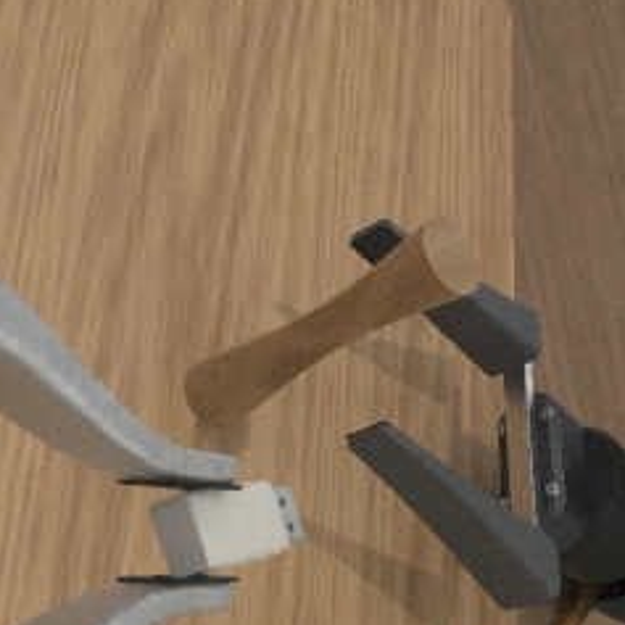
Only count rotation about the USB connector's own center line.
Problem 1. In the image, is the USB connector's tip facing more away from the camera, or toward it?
away
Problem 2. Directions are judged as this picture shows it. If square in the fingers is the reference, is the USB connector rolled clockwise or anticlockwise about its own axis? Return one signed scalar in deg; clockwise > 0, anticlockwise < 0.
-18
